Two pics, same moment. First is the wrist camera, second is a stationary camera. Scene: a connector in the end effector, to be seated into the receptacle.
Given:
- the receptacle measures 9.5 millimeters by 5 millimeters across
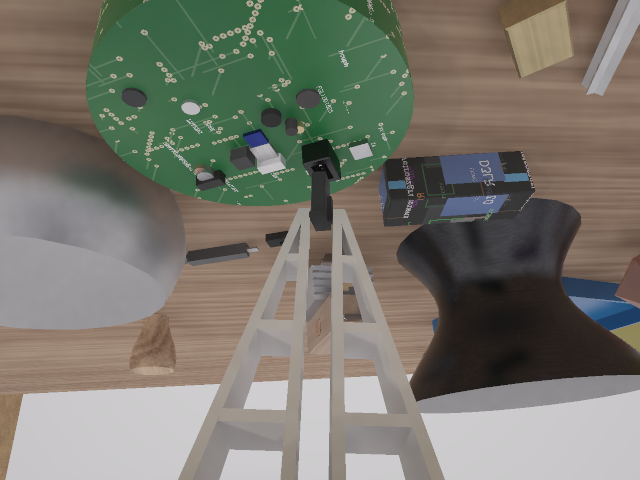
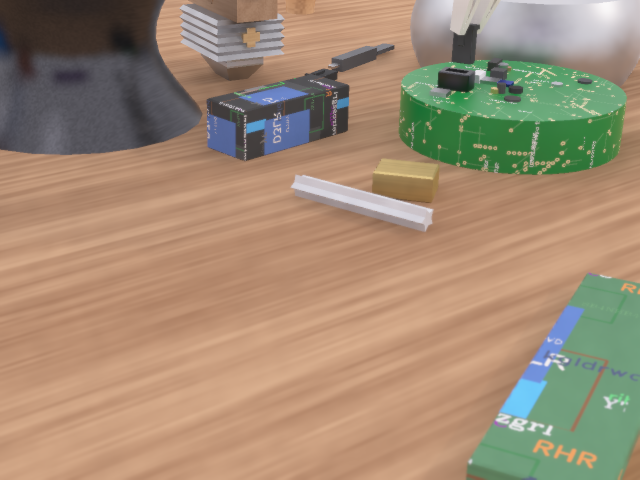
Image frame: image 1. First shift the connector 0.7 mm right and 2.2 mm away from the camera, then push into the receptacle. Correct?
No. Swing the connector's tail end 4.7 degrees right and 3.1 degrees toward the camera, pivoting on its tip. Twist it 8.7 degrees counterclockwise, as seen from its tail end. Then make that move, and slide it straight in.
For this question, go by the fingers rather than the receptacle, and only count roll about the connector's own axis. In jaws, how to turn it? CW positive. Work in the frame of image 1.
+11.3°
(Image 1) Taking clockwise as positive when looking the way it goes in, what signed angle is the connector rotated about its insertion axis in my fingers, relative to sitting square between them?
-11.3°
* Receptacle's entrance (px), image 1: (322, 172)
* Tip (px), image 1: (321, 178)
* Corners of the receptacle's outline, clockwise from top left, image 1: (310, 166), (325, 162), (334, 178), (320, 181)
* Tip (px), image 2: (462, 62)
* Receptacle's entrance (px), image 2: (457, 70)
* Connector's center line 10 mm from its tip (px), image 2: (464, 39)
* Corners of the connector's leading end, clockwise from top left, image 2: (450, 62), (455, 61), (474, 63), (470, 64)
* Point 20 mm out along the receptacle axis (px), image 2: (460, 23)
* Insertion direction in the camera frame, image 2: [-0.02, 0.92, 0.40]
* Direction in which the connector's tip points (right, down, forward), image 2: [-0.04, 0.95, 0.31]
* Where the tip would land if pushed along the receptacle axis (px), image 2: (462, 71)
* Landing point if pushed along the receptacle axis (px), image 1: (320, 168)
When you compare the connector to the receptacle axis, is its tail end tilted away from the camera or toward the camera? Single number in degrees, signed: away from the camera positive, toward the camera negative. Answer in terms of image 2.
5.7
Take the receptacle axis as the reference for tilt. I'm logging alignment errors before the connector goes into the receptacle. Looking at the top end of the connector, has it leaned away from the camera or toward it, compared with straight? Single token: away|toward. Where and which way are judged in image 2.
away
